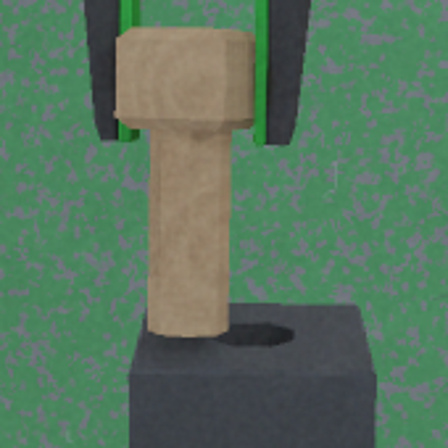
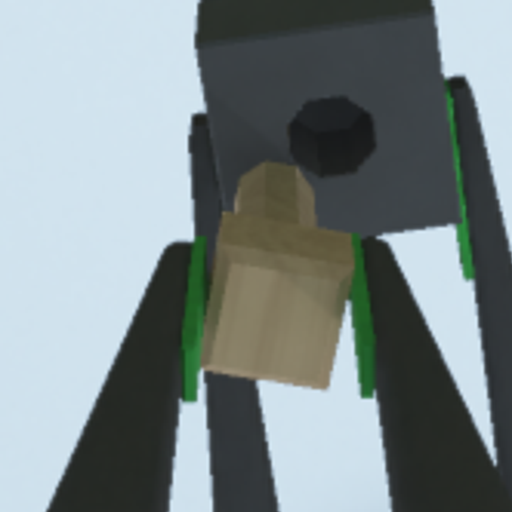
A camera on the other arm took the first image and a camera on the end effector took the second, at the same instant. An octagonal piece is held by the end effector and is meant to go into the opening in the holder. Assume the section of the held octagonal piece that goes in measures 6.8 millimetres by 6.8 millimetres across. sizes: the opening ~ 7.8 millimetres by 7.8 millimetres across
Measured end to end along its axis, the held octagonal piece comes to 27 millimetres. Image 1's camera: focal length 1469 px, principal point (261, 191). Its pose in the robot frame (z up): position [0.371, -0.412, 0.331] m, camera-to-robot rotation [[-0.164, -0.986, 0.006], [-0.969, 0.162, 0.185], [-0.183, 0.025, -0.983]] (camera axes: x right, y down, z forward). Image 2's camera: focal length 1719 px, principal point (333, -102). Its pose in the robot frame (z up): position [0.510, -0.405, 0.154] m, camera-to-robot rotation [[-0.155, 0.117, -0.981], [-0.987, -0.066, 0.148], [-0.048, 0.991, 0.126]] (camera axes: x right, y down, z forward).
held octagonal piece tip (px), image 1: (187, 330)
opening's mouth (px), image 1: (252, 334)
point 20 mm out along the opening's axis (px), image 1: (254, 125)
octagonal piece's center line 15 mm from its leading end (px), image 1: (190, 166)
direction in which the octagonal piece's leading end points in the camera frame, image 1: [-0.02, 1.00, 0.07]
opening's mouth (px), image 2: (331, 137)
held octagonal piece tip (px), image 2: (273, 198)
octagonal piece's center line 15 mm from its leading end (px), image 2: (274, 261)
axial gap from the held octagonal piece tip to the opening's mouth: 1.7 mm
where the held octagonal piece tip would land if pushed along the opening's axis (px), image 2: (273, 190)
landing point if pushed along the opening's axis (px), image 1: (187, 347)
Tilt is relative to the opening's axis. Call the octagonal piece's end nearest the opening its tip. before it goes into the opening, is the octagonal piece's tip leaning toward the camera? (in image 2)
no
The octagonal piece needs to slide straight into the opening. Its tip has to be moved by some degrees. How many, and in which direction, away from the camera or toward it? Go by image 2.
7 degrees, toward the camera.
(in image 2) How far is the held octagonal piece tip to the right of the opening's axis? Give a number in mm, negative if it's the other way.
-5.5
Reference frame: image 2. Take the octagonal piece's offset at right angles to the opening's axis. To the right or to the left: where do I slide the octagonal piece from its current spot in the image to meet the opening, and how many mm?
To the right, 5.5 mm
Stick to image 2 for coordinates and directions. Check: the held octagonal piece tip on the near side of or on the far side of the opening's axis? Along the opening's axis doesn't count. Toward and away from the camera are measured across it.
far side
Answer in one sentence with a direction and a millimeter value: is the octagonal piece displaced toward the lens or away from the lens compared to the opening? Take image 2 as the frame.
It is displaced 5.0 mm away from the lens.
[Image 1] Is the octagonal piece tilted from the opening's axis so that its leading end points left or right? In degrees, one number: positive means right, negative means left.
-1
